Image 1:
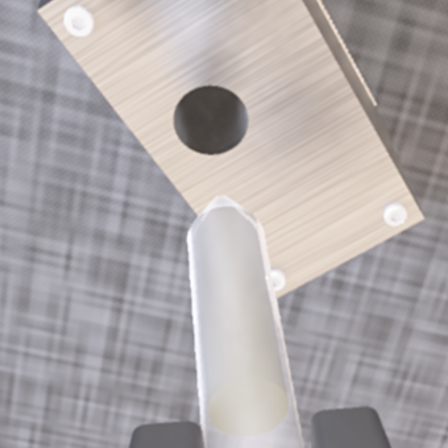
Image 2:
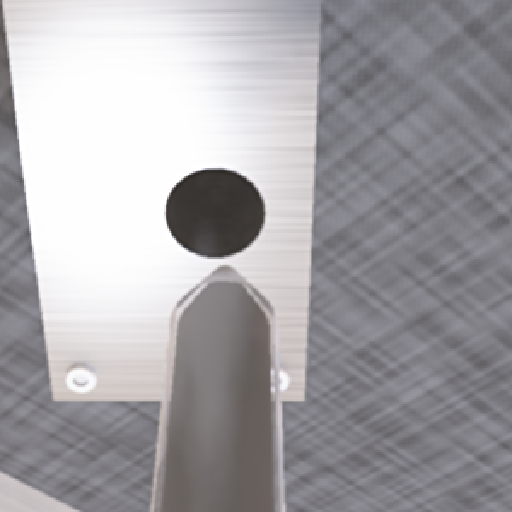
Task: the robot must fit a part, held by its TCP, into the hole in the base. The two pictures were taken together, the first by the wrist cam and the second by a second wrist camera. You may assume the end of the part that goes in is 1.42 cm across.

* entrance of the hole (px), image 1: [211, 121]
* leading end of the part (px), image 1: [221, 203]
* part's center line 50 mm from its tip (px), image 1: [243, 371]
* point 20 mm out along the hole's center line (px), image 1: [217, 167]
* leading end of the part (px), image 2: [225, 276]
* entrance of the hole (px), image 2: [214, 213]
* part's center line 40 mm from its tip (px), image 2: [219, 465]
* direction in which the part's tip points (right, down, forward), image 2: [0.04, -0.63, 0.78]
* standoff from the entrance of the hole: 25.7 mm
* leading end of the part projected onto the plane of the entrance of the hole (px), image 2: [228, 188]
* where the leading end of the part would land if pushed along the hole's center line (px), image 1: [213, 141]

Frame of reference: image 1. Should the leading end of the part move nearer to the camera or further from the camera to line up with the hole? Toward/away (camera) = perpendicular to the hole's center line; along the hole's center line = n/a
nearer
